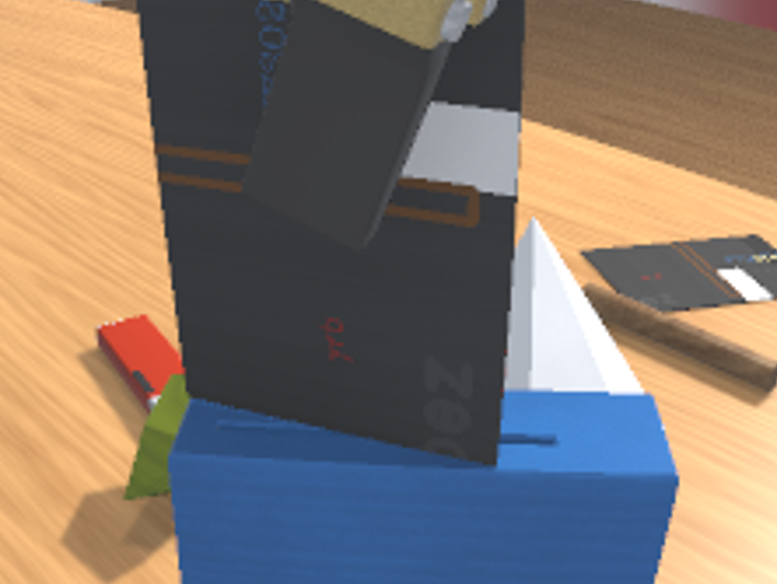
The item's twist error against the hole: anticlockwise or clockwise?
The twist error is clockwise.
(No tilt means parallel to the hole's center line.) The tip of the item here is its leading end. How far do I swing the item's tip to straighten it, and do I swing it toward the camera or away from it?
5°, toward the camera
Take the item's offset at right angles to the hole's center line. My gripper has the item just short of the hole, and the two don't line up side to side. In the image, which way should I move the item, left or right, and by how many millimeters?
Right, 8.2 mm
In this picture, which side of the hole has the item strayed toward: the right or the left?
It has strayed toward the left.
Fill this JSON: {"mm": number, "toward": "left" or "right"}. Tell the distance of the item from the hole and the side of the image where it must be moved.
{"mm": 8.2, "toward": "right"}
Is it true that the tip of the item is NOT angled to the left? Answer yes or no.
yes
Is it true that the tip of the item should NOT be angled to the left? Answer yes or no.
no
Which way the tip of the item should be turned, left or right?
It should be turned to the left.
